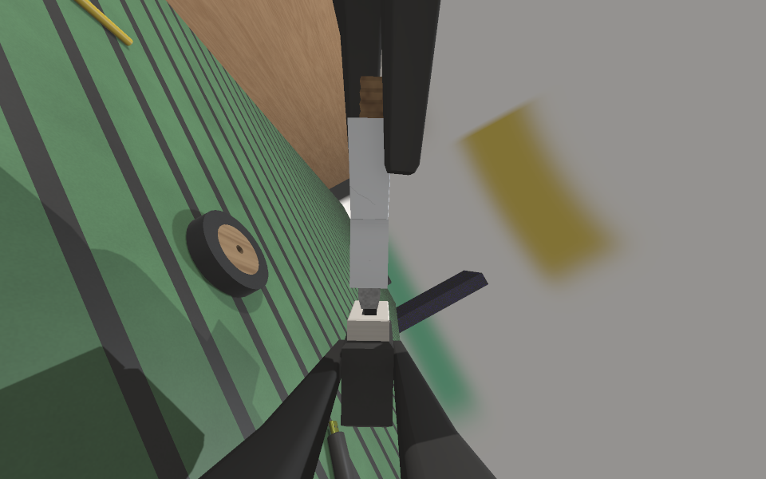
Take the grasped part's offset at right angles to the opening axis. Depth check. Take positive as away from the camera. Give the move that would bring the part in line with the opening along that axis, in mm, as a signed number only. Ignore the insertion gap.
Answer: +29.4
